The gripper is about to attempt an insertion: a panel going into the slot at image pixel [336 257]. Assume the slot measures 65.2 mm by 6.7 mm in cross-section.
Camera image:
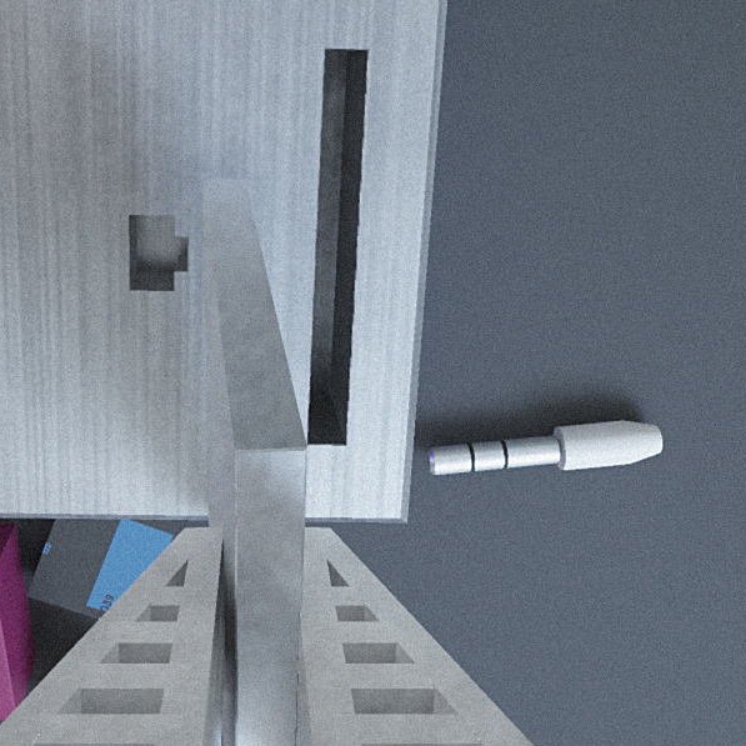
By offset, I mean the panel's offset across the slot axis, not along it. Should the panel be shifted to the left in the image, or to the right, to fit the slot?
It should be shifted to the right.

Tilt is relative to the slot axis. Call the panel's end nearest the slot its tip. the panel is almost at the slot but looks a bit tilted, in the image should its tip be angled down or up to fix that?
its tip should be angled down.

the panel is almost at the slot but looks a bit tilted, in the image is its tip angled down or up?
its tip is angled up.

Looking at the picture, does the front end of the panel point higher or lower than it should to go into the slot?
higher

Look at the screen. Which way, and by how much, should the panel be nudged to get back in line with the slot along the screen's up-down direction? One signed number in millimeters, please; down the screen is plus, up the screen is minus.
-17.0 mm

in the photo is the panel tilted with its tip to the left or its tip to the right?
left

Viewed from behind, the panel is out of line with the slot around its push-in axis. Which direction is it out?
Counterclockwise
